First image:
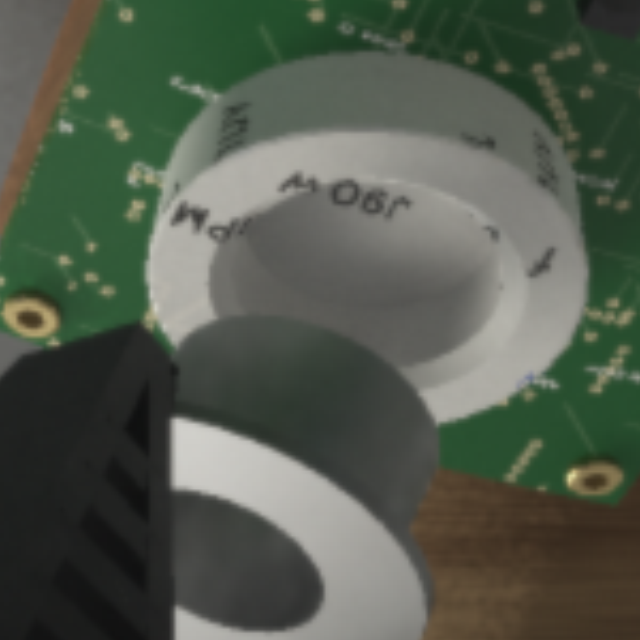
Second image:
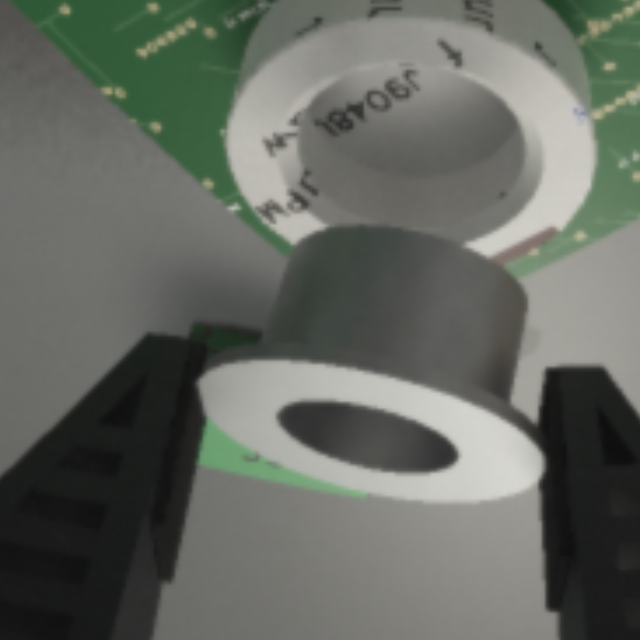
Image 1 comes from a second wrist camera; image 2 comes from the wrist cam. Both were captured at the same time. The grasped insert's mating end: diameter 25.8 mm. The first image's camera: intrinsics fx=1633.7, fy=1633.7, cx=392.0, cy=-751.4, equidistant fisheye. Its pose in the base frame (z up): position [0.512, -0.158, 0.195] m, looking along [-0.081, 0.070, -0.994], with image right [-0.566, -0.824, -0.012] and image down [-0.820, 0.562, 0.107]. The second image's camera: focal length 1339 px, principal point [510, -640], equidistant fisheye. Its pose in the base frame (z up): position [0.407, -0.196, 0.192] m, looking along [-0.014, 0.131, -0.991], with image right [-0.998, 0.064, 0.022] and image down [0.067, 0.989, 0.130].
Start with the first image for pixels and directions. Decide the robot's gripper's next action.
Swing the grasped insert's rear end 17.1 degrees to the right, pivoting on its leading end. Shift the grasped insert 0.54 cm to the right and 0.37 cm toward the viewer. Then slide it straight in.
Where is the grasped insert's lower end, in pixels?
[300, 419]
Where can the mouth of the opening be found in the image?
[366, 294]
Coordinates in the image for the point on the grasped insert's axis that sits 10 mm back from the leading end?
[258, 491]
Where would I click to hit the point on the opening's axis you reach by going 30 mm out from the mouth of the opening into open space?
[357, 526]
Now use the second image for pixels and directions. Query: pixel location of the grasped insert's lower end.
[407, 287]
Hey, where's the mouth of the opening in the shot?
[410, 161]
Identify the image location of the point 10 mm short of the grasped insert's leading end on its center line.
[387, 364]
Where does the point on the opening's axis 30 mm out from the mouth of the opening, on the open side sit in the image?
[398, 356]
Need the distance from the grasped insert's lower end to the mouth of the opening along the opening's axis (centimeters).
1.43
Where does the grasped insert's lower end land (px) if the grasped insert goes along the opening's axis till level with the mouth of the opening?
[412, 201]
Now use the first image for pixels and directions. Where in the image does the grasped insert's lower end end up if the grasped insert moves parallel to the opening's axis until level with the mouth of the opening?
[308, 317]
